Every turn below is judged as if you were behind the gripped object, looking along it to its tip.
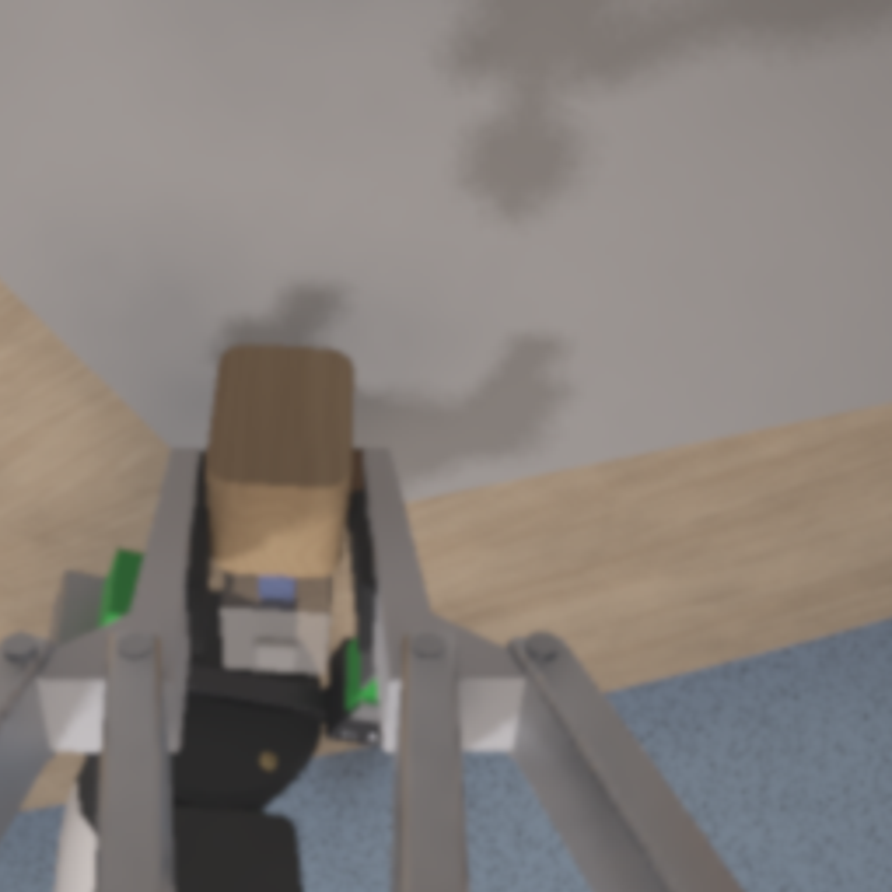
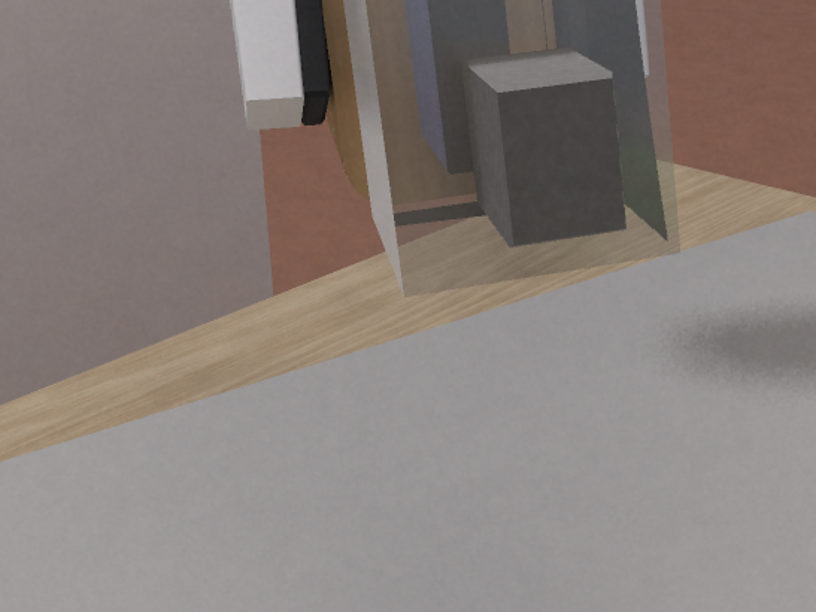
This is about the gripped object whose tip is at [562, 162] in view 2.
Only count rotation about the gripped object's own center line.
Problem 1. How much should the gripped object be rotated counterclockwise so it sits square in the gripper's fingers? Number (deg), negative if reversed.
+4
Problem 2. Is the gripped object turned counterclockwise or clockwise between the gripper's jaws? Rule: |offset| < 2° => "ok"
clockwise
